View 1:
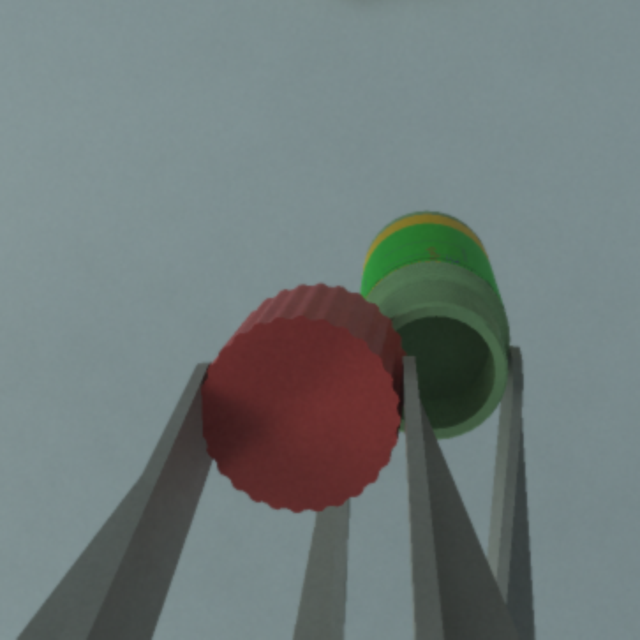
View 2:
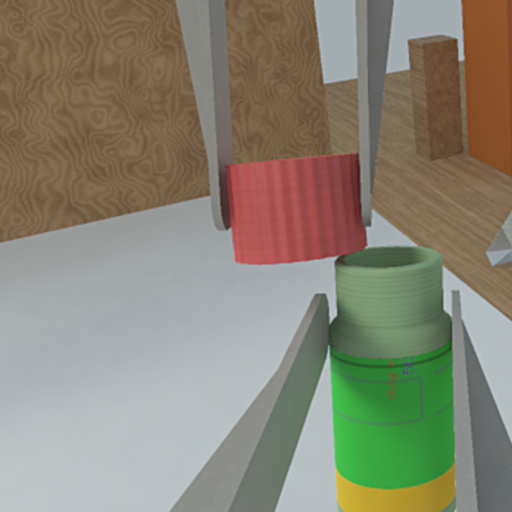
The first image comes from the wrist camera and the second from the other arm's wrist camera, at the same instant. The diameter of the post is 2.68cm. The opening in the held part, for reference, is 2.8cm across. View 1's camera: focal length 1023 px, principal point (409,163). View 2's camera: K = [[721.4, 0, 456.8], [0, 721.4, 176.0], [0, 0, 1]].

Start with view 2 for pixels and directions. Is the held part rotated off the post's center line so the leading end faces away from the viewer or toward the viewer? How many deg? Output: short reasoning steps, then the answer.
If it were straight, the held part would be seen about 78° from end-on
It's seen about 82° from end-on
Its tail end leans 82 - 78 = 4° away from the viewer, so its leading end points toward the viewer
So: Toward, 4°
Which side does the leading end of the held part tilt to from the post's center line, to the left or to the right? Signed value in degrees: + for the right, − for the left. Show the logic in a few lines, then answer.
Leading end at (302,252)
20 mm back along its center line: (294,172)
If it were straight, that would be at (298,172)
The difference has a component of 4.4 px to the left
At about 4.16 px/mm, that's 4.4 / 4.16 = 1.1 mm
Its tail end leans asin(1.1 / 20) = 3° that way, so its leading end points to the right
So: 3
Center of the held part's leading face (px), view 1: (319,370)
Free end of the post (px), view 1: (435,373)
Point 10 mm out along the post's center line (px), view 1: (437,394)
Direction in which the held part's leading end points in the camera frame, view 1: [0.05, -0.11, 0.99]
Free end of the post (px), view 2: (388,256)
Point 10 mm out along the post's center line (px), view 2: (387,217)
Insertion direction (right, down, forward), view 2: [0.02, 0.99, 0.12]
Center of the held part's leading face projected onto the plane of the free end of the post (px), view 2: (302,258)
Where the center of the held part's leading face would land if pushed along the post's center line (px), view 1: (319,367)
